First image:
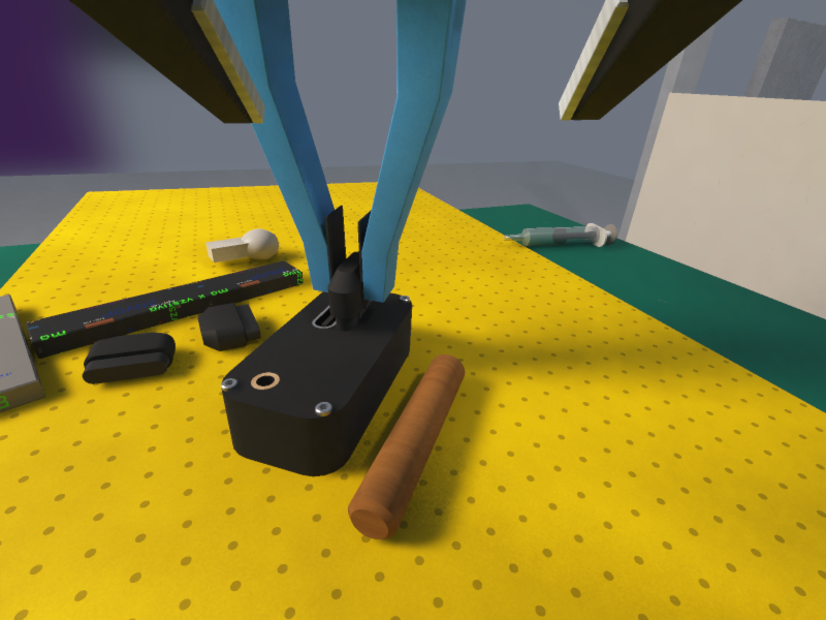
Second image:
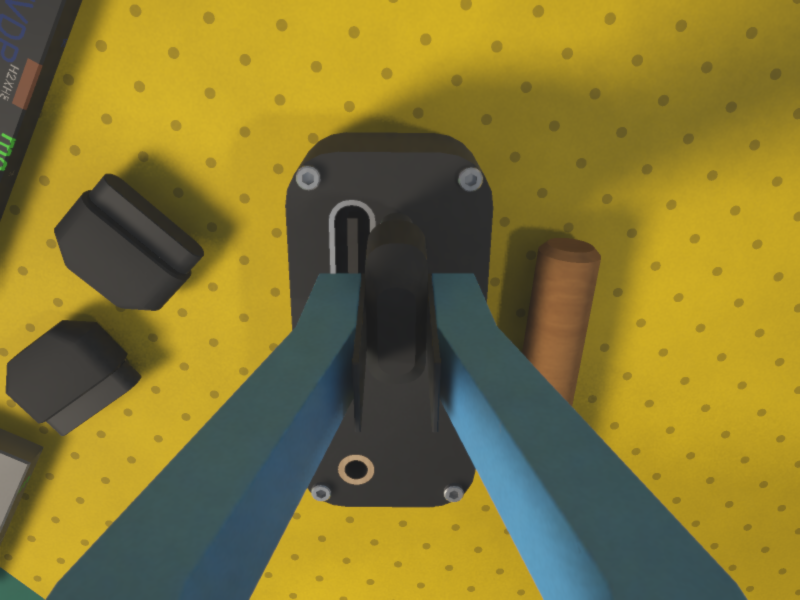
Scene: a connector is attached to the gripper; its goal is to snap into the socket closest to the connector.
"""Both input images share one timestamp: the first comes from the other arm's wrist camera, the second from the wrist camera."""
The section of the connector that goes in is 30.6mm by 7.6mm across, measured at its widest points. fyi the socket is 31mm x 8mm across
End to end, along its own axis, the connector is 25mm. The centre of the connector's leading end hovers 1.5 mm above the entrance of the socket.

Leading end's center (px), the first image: [356, 312]
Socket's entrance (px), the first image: [336, 310]
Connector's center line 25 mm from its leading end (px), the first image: [353, 262]
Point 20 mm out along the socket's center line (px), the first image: [334, 270]
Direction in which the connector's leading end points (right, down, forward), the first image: [-0.03, 0.84, 0.55]
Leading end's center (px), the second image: [396, 275]
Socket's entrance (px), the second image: [352, 270]
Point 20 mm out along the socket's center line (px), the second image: [347, 305]
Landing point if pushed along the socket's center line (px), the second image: [396, 273]
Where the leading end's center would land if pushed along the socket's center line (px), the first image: [356, 315]
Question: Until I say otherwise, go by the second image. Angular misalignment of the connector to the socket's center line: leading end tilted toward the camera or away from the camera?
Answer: Toward
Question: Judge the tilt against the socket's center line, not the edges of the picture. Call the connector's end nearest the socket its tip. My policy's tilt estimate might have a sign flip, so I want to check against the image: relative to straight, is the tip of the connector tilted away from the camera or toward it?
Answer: The tip is tilted toward the camera.
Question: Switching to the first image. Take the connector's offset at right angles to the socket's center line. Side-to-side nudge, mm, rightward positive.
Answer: -9 mm
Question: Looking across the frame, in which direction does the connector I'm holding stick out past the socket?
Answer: To the right.
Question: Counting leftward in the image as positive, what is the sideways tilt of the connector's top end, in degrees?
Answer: 2.3°
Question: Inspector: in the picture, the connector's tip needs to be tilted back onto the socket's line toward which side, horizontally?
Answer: Left
